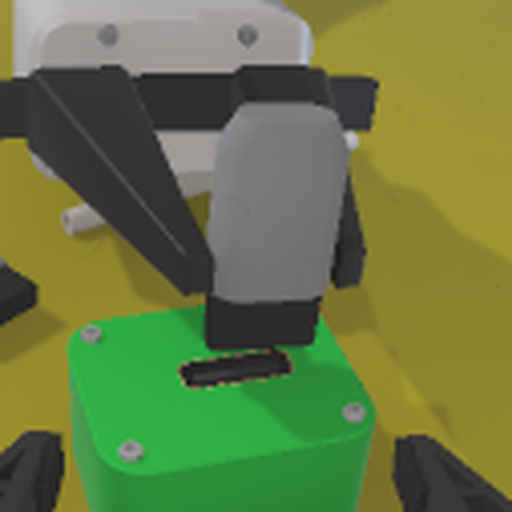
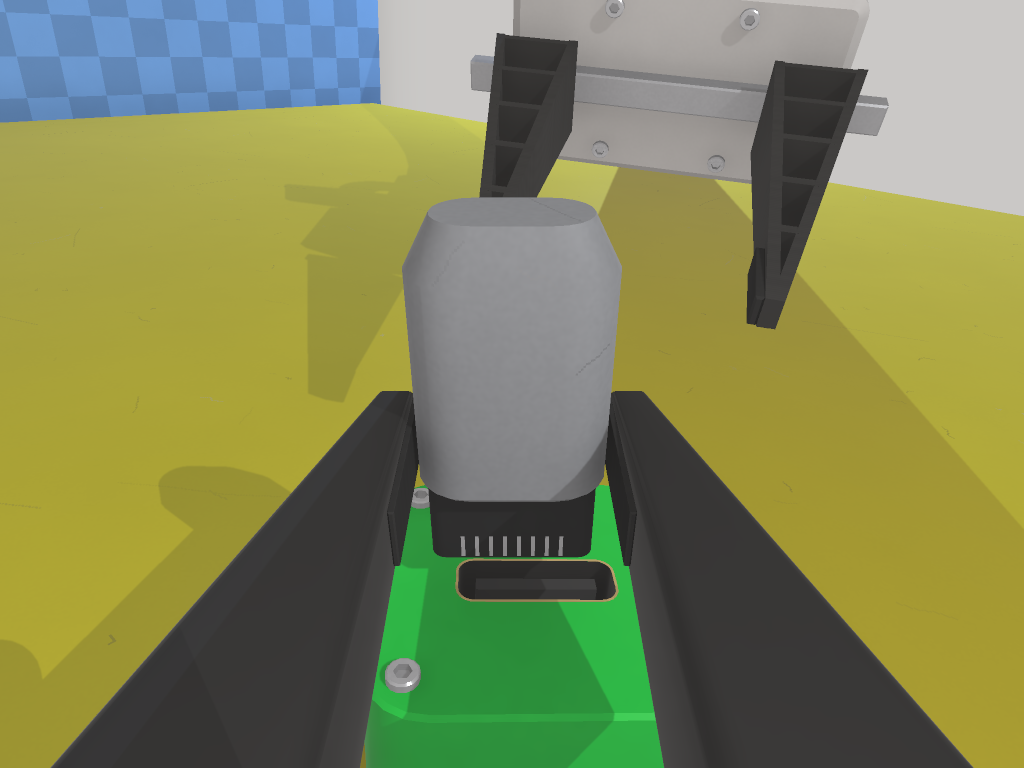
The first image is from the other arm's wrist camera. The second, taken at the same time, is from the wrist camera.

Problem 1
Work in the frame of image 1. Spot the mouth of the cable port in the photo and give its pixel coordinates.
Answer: (236, 368)

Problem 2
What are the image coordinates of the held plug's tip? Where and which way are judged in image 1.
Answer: (258, 339)

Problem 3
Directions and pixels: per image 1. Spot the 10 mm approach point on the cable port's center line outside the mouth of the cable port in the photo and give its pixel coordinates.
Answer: (240, 327)

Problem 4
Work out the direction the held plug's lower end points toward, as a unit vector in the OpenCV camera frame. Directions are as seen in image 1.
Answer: [-0.09, 0.77, 0.64]

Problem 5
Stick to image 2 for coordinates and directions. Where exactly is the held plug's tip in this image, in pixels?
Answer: (511, 539)

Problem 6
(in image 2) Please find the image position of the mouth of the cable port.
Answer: (536, 579)

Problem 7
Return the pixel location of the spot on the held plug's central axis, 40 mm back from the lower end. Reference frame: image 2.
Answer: (511, 262)

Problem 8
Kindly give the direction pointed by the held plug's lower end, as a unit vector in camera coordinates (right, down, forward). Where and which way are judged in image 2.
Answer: [0.00, 0.85, 0.52]

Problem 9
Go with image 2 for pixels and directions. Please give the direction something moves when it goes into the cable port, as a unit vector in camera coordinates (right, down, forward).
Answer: [-0.05, 0.89, 0.46]

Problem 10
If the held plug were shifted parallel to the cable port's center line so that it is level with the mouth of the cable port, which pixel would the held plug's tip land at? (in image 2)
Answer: (509, 577)

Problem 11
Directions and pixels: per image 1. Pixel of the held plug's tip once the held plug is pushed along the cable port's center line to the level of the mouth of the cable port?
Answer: (256, 367)

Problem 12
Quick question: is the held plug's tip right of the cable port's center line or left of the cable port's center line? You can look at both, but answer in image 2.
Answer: Left

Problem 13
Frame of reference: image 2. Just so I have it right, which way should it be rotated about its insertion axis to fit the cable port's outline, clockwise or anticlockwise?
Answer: Anticlockwise

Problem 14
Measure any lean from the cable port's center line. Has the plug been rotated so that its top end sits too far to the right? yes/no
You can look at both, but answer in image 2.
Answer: no

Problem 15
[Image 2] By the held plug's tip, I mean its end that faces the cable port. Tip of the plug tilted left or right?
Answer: Right

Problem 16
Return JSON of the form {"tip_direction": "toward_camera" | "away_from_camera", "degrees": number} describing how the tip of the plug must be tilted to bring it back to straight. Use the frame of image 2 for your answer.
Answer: {"tip_direction": "toward_camera", "degrees": 4}

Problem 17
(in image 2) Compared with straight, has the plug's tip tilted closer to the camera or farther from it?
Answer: Farther from the camera.

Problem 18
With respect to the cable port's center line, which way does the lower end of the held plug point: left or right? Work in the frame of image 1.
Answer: Left

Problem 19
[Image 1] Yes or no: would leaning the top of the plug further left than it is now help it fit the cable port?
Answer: yes

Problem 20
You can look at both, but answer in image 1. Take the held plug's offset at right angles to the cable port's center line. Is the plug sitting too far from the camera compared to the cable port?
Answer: Yes
